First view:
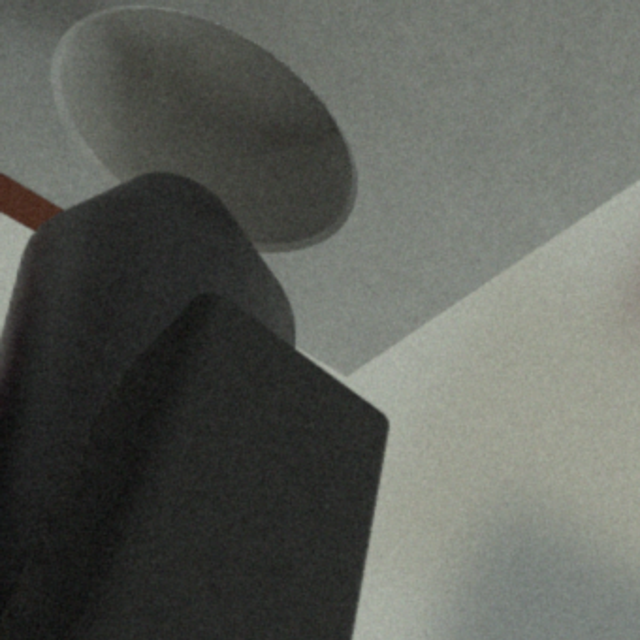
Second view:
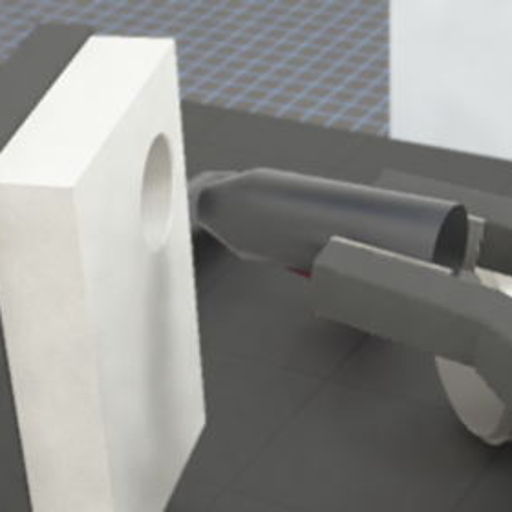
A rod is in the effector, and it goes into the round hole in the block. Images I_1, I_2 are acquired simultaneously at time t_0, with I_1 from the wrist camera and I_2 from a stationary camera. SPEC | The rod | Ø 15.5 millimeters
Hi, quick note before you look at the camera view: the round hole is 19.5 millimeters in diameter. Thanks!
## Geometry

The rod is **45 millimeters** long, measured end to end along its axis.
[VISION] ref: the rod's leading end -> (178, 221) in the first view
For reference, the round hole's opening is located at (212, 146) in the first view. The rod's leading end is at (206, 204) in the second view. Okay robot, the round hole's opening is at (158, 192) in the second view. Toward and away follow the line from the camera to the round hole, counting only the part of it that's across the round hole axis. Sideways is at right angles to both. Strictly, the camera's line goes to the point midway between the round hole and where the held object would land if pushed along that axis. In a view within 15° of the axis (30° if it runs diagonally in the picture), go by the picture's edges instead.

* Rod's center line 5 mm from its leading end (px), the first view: (171, 269)
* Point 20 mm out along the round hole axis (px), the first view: (153, 369)
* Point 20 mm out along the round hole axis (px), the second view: (270, 199)
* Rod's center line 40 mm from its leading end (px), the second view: (422, 246)
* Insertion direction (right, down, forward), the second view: [-0.95, -0.12, 0.29]
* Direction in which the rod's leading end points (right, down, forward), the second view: [-0.85, -0.26, 0.46]
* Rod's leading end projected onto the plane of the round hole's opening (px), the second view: (157, 201)
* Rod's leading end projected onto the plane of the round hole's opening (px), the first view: (203, 127)

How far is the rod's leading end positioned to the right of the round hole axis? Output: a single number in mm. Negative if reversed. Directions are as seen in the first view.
-1

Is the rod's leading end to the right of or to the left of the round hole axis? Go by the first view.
Left

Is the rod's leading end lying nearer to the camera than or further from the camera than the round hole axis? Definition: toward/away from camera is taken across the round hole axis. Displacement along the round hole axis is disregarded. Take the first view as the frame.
Nearer

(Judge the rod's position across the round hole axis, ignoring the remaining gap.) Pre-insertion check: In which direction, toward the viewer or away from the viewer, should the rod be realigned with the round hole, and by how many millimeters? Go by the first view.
Away from the viewer, 1 mm

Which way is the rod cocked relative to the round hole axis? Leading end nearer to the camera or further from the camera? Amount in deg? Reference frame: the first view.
Further, 13°

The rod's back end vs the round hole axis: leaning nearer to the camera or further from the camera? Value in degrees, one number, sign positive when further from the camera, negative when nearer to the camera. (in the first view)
-13

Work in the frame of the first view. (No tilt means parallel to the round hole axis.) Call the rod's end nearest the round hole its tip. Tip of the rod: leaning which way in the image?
Left

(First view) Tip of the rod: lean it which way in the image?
Right
